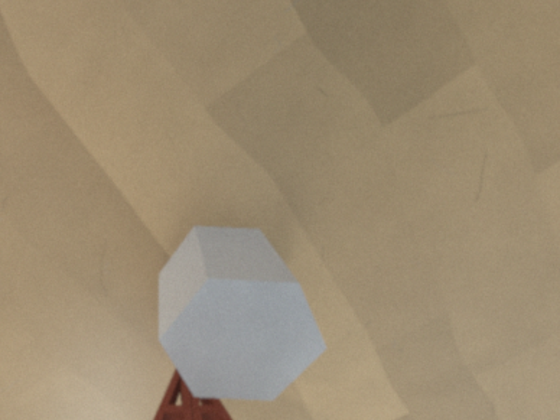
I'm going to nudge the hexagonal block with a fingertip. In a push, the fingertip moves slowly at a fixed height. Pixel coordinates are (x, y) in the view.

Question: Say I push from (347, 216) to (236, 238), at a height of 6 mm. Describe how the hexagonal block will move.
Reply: It slides, and turns counterclockwise by about 40° (seen from above).
